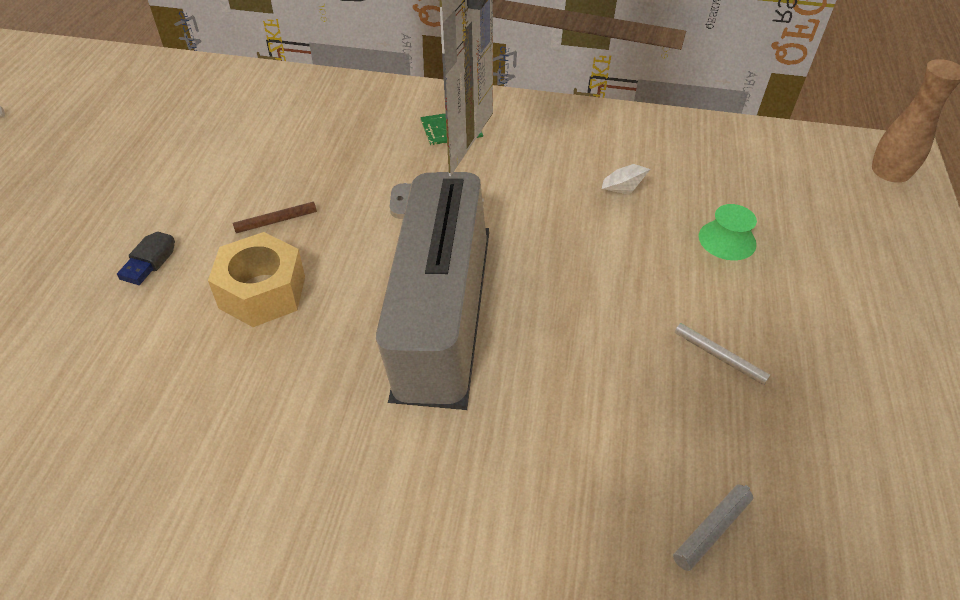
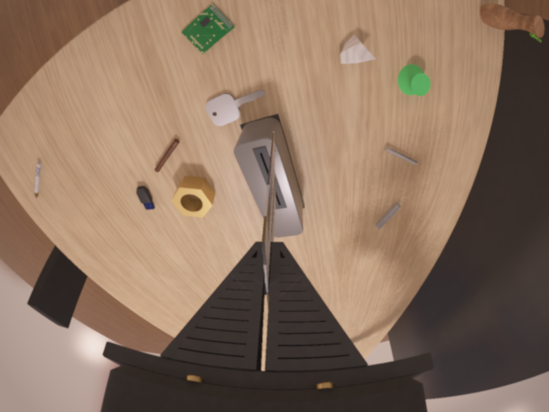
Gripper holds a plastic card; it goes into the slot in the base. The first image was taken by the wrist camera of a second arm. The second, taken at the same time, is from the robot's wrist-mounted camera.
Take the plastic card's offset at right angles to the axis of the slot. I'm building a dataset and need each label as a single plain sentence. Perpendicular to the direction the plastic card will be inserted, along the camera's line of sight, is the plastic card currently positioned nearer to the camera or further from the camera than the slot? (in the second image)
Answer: It is positioned nearer to the camera.
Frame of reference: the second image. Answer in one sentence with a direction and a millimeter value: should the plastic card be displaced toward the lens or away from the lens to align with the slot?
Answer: It should be displaced 28.9 mm away from the lens.
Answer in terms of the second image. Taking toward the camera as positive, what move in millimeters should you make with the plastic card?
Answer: -28.9 mm
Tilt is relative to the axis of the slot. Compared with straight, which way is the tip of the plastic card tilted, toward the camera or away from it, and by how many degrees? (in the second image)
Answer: Away from the camera, 5°
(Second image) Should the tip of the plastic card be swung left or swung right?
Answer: It should be swung right.
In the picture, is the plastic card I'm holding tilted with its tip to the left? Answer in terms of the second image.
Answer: Yes
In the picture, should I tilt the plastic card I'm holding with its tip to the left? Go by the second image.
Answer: No
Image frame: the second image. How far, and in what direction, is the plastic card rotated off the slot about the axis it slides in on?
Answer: 15 degrees clockwise
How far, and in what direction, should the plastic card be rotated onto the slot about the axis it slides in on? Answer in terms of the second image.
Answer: 15 degrees counterclockwise
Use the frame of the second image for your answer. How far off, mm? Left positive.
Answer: -1.1 mm
